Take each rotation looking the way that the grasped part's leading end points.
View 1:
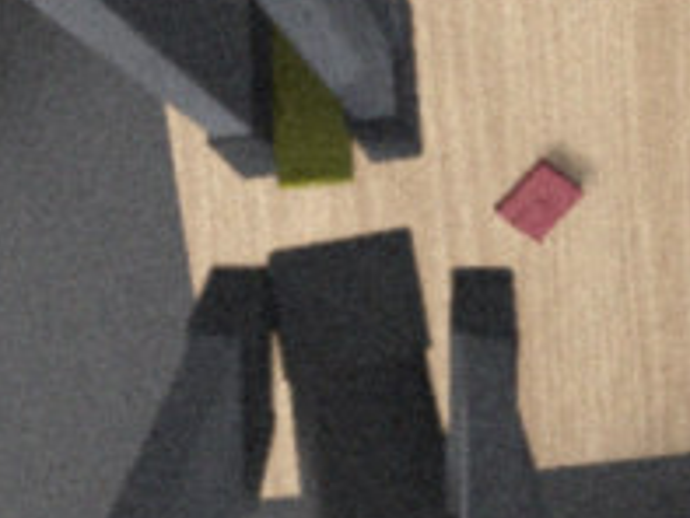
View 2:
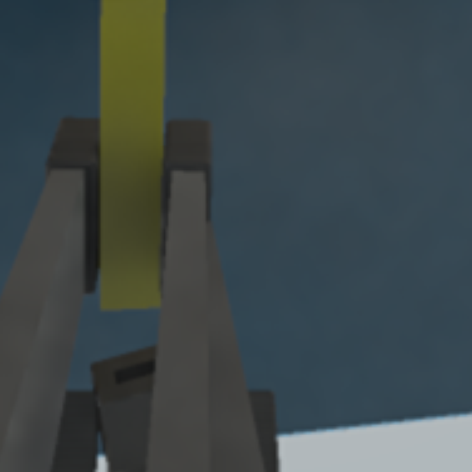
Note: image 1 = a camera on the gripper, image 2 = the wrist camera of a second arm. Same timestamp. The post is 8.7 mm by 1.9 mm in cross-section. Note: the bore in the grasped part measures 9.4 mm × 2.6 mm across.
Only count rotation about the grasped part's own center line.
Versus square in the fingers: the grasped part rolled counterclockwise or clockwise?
clockwise
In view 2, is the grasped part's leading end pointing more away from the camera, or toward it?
toward
